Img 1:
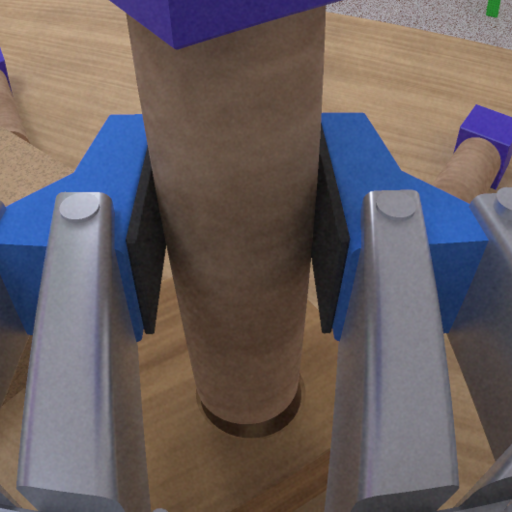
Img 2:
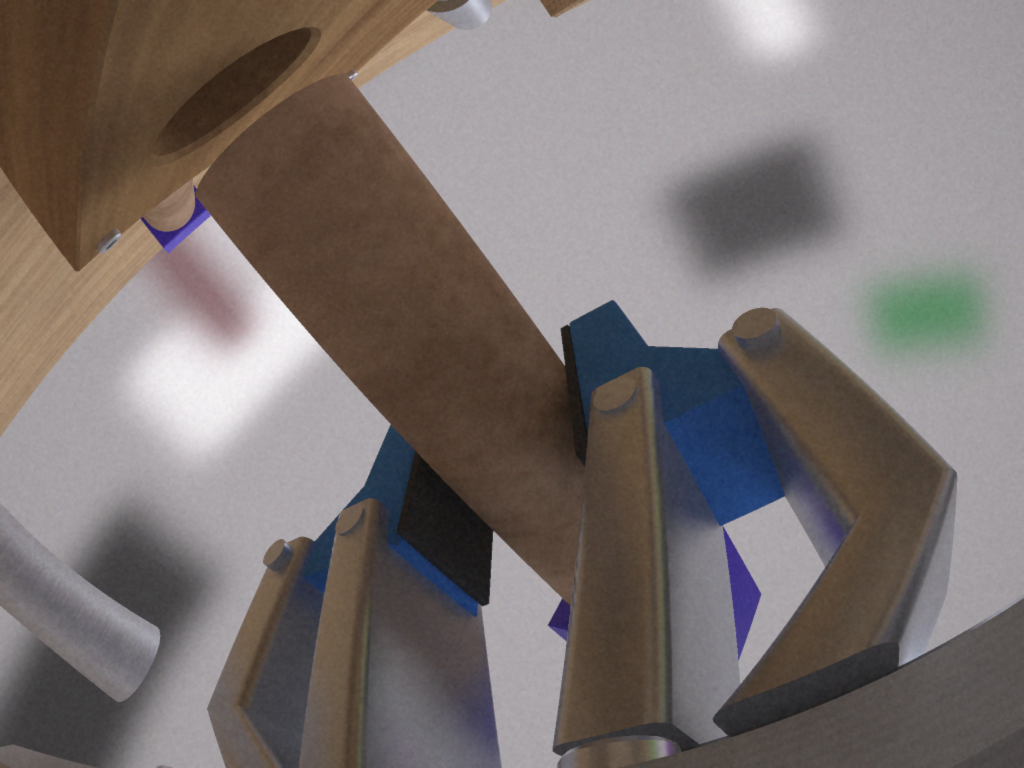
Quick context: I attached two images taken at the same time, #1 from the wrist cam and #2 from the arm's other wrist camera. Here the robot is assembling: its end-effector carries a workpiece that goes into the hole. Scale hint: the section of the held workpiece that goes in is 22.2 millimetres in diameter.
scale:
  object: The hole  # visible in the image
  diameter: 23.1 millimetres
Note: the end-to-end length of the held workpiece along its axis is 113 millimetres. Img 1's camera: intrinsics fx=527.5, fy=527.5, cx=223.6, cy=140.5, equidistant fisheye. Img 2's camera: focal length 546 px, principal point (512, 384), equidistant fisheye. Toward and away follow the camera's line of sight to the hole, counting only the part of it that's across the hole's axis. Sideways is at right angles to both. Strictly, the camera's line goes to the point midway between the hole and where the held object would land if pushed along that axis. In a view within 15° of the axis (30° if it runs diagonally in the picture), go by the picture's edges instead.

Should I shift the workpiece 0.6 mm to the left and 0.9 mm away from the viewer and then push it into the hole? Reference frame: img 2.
No. Swing the workpiece's rear end 4° away from the viewer, pivoting on its tip. Then make that move, and push it straight in.
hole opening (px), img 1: (250, 391)
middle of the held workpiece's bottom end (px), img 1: (247, 378)
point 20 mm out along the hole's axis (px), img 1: (252, 342)
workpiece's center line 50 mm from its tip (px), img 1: (238, 214)
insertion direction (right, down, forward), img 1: [0.02, 0.84, 0.55]
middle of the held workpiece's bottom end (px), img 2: (272, 136)
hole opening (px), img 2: (235, 96)
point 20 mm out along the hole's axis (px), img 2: (332, 223)
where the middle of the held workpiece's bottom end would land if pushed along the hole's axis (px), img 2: (238, 91)
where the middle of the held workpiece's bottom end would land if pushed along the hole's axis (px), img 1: (246, 394)
